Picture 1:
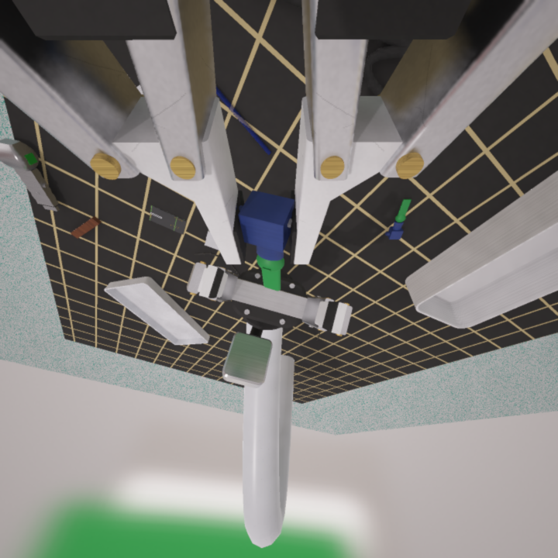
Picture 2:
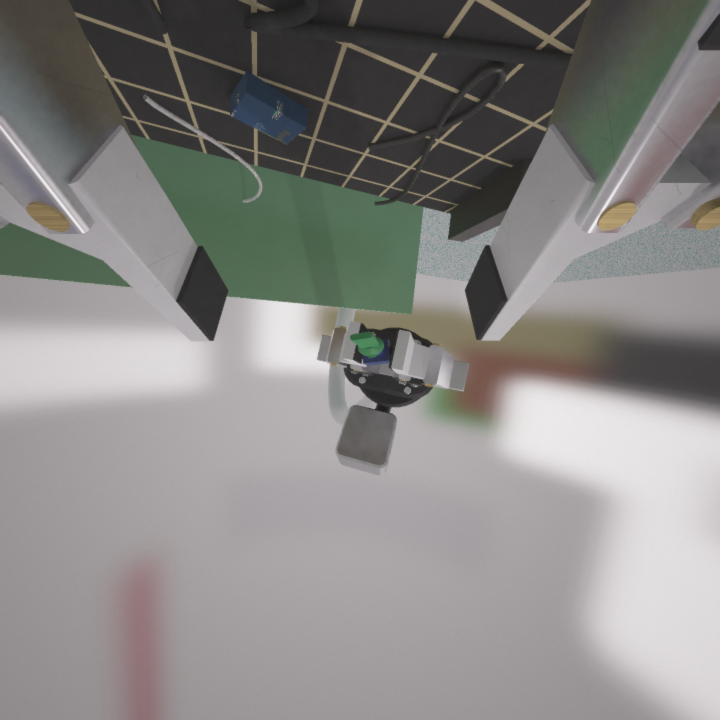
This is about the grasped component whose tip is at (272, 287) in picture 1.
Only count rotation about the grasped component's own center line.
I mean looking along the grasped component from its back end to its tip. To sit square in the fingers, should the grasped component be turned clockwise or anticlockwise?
anticlockwise
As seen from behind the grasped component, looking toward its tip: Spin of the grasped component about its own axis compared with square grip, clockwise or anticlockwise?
clockwise
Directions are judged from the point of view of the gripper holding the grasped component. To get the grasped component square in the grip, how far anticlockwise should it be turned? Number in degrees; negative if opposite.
19
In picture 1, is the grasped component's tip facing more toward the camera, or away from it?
away
